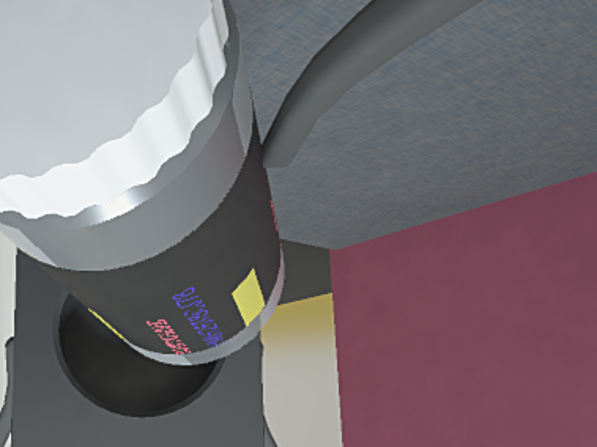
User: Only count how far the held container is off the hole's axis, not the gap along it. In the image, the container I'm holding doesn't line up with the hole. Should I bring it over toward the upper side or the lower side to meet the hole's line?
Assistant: lower
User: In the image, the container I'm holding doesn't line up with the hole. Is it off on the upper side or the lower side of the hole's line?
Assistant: upper
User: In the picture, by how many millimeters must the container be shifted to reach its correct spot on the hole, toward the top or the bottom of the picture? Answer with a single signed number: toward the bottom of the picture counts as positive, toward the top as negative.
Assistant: +8.7 mm
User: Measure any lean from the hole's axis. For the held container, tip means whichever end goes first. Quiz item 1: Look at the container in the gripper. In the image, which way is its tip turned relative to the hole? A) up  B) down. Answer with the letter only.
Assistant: B
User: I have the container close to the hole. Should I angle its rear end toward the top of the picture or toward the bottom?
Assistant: Bottom
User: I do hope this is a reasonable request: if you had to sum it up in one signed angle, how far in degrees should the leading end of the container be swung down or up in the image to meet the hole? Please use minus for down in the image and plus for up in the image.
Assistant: +4.5°
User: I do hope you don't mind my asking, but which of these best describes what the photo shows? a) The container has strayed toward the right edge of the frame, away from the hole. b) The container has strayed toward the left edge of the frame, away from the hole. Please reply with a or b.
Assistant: a
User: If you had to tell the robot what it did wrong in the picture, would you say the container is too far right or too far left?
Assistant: I'd say it's too far right.
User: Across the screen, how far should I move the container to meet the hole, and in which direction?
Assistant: 13.3 mm to the left
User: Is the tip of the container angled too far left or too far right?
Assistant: Too far right
